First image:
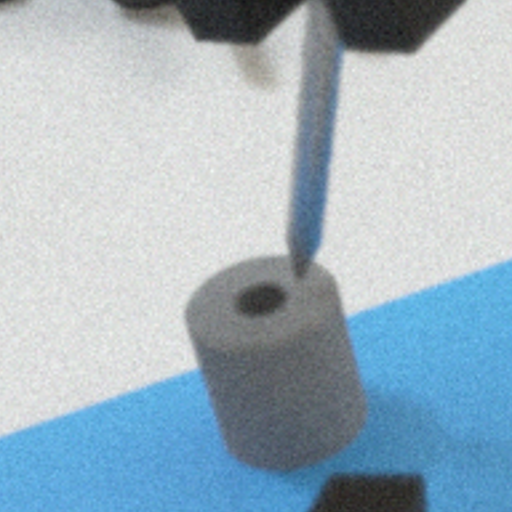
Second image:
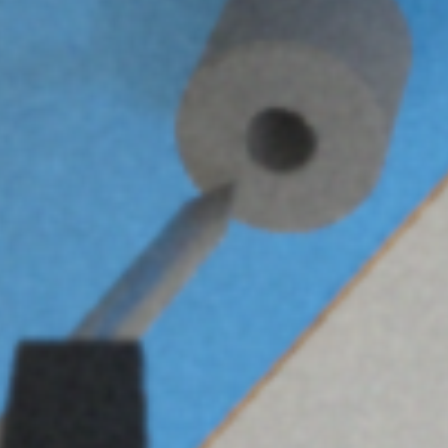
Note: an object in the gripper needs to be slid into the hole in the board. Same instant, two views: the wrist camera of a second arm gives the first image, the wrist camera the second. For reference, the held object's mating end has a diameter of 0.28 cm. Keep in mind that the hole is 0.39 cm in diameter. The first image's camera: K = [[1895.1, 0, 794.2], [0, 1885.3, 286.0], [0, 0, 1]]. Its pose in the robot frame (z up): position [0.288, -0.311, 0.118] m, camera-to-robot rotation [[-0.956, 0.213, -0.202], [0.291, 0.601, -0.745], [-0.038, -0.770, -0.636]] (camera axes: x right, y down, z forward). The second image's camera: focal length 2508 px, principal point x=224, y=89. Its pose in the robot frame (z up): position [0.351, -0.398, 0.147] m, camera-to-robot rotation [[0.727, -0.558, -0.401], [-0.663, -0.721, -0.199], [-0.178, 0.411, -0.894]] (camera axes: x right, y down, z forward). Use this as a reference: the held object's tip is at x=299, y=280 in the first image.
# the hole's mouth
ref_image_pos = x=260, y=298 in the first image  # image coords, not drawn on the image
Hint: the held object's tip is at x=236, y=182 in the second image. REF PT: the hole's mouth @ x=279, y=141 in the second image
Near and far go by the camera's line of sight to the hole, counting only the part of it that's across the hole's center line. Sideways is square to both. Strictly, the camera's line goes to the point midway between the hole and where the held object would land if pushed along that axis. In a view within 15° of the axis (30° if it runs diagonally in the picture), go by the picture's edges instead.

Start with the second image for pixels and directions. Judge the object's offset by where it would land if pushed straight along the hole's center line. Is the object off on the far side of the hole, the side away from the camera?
Yes
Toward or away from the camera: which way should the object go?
Toward the camera
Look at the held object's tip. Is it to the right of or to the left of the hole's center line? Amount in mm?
1 mm left
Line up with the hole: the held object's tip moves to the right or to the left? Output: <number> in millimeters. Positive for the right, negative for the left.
1
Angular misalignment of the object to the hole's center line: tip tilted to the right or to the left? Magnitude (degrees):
13° right
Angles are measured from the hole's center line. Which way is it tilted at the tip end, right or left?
right
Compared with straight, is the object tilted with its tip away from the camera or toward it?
It's tilted with its tip toward the camera.
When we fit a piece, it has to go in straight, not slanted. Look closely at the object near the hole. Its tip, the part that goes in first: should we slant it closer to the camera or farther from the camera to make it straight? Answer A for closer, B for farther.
B
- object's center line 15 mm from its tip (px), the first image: x=315, y=125
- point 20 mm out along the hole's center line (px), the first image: x=197, y=78
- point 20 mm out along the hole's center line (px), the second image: x=211, y=325
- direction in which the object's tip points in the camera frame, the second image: [0.43, -0.47, 0.77]
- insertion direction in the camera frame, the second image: [0.18, -0.41, 0.89]
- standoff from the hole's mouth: 1 mm
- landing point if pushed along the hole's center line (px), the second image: x=239, y=175
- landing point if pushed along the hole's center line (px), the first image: x=301, y=288
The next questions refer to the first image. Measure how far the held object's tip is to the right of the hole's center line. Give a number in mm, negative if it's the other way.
3
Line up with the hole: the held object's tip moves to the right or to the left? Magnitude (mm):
3 mm left
